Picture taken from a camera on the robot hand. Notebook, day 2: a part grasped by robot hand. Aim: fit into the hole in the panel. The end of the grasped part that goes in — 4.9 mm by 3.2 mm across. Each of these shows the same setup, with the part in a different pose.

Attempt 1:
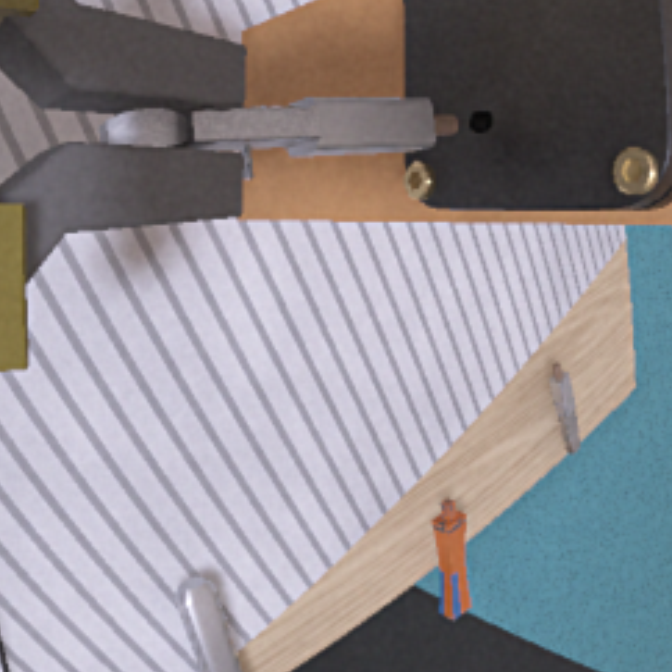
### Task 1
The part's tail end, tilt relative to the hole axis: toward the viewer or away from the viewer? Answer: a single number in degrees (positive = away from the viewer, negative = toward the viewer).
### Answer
5

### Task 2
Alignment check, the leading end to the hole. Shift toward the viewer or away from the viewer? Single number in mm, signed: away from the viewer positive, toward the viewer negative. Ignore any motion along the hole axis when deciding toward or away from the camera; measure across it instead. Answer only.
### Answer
-0.6

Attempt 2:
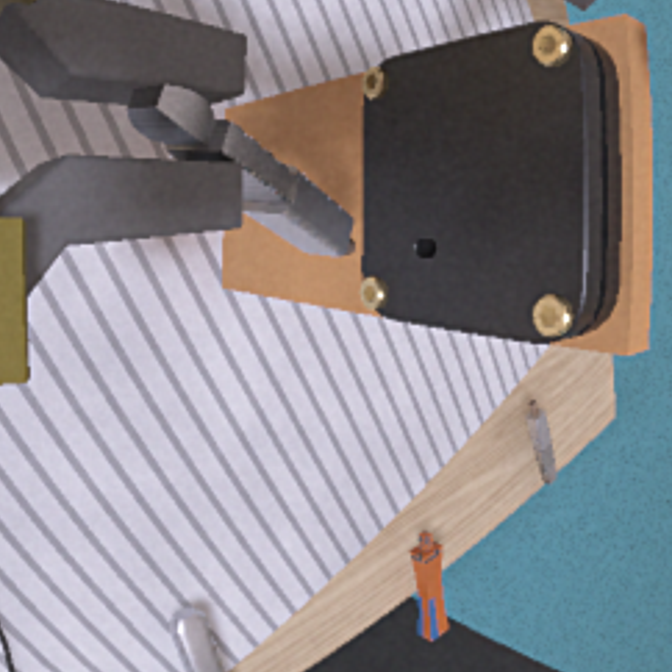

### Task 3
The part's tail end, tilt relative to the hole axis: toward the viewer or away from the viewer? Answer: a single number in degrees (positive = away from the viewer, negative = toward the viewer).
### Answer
-26

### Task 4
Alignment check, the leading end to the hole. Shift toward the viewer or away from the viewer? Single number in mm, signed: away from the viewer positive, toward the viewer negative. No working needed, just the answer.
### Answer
-6.1

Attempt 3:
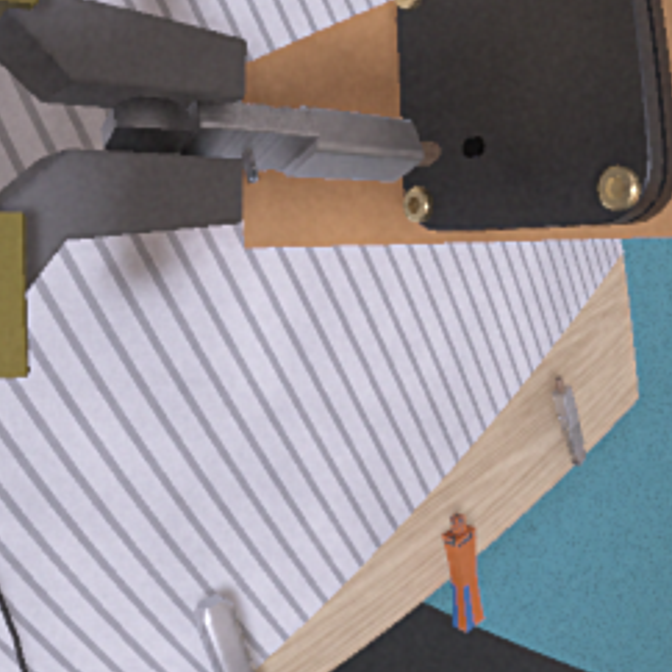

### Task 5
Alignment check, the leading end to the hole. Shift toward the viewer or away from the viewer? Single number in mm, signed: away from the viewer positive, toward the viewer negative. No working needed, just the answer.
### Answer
0.5

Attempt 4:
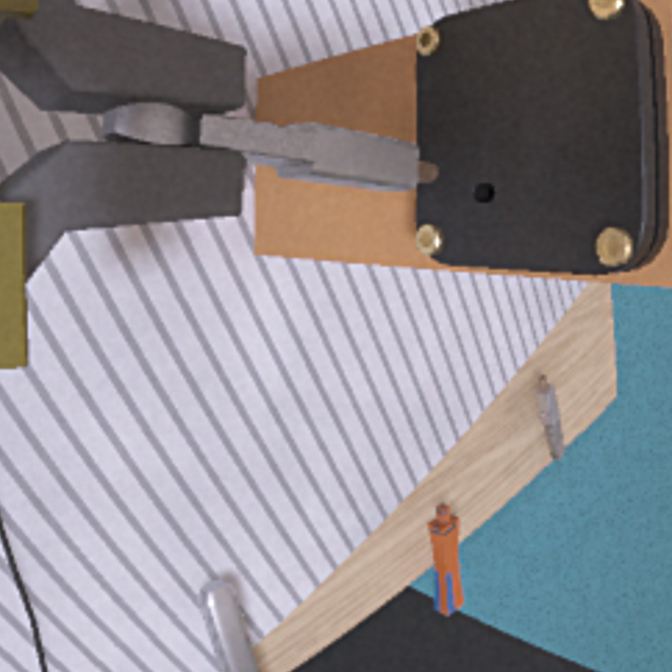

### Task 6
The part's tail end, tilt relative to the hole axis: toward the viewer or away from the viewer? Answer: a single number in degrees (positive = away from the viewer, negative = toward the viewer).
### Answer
1

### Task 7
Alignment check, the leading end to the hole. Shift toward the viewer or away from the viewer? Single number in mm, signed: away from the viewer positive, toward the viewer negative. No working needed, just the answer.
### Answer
5.1
